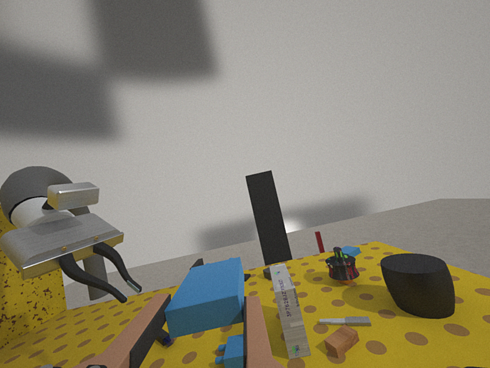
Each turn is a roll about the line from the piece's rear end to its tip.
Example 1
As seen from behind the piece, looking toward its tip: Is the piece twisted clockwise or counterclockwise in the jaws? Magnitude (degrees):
counterclockwise, 14°
